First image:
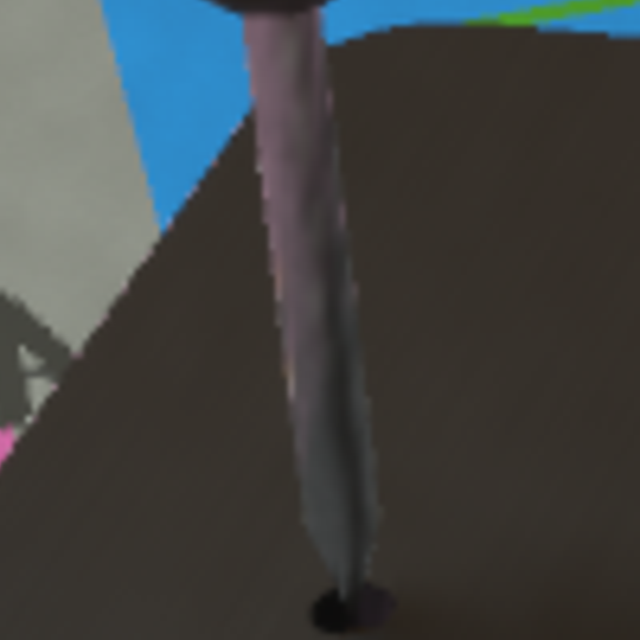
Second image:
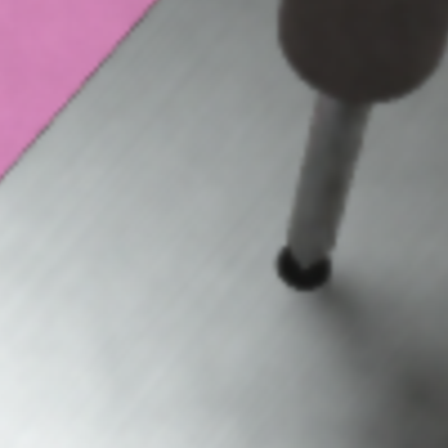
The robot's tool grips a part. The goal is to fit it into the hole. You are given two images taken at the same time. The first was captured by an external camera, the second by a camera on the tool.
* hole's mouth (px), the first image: [352, 609]
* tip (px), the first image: [353, 608]
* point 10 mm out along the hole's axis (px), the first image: [325, 454]
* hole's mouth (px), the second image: [303, 265]
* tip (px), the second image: [304, 266]
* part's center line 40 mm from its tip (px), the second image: [362, 27]
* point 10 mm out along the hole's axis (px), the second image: [310, 213]
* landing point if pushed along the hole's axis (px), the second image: [304, 267]
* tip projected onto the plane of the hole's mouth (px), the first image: [353, 610]
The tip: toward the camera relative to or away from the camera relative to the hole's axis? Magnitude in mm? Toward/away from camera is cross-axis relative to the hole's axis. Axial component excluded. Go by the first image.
toward, 0.2 mm
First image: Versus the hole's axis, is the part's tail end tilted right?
yes
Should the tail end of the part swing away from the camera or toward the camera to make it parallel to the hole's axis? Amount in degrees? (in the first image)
0°
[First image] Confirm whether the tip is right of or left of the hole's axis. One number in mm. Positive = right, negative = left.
0.0
